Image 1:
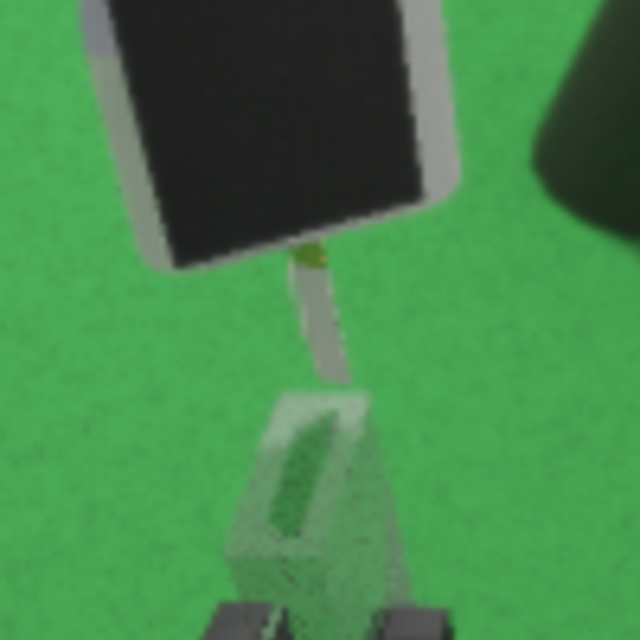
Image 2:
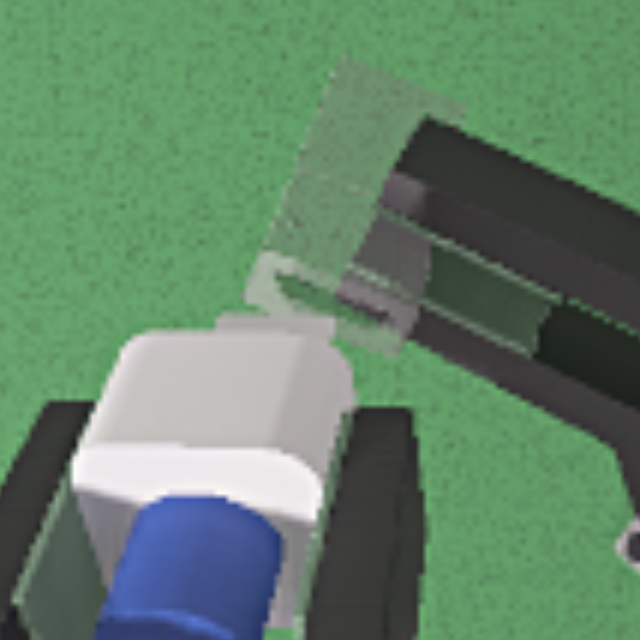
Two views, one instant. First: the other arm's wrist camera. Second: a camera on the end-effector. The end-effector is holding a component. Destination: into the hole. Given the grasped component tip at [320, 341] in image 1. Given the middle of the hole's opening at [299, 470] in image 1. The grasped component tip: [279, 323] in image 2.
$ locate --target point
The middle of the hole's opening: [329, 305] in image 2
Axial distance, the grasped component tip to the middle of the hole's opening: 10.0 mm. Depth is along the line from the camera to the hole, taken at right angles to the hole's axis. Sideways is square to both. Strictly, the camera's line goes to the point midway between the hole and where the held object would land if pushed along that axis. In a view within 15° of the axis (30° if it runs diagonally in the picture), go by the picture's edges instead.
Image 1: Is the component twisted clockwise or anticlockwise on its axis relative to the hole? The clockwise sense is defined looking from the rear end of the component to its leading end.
Anticlockwise
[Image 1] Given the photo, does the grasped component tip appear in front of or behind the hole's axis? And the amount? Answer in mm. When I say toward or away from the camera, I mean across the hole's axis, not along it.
Behind, 3.9 mm
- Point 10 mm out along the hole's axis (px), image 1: [276, 381]
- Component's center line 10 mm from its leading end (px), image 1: [300, 245]
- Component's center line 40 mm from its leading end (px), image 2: [197, 574]
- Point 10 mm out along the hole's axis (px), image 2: [314, 355]
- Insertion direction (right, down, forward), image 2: [0.01, -0.64, 0.77]
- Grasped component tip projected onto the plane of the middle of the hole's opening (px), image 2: [296, 274]
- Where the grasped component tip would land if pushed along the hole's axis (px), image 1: [340, 429]
